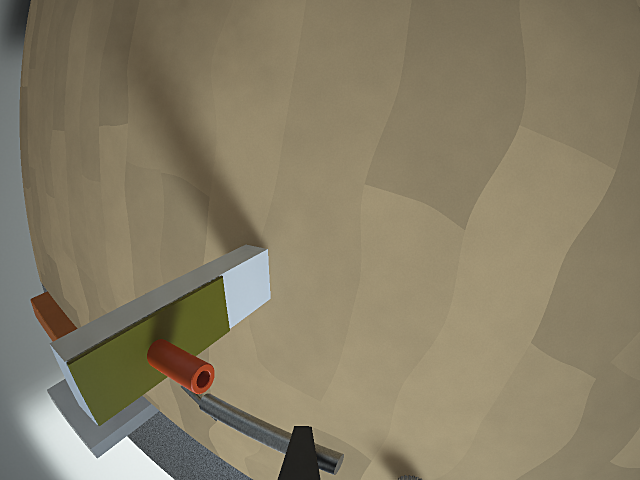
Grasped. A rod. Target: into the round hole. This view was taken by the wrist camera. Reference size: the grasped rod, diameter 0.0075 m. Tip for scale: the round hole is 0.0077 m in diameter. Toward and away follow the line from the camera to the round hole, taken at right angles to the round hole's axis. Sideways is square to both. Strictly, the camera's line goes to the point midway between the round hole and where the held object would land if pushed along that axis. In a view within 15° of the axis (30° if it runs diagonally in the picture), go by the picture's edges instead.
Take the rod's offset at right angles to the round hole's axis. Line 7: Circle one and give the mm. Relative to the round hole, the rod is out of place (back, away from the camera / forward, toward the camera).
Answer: Forward, toward the camera, 4.2 mm

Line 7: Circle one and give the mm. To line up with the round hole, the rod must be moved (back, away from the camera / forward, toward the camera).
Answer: Back, away from the camera, 4.2 mm

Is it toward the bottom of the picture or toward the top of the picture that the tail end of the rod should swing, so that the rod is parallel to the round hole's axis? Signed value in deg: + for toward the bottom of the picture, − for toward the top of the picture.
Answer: 0
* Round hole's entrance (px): (203, 379)
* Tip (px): (206, 402)
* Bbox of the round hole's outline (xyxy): [197, 370, 210, 387]
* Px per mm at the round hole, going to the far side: 1.5
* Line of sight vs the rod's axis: 55°
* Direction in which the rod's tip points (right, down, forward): [-0.89, -0.15, 0.42]
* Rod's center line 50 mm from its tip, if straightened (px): (329, 460)
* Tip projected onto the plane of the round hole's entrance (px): (189, 392)
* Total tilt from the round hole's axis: 0°
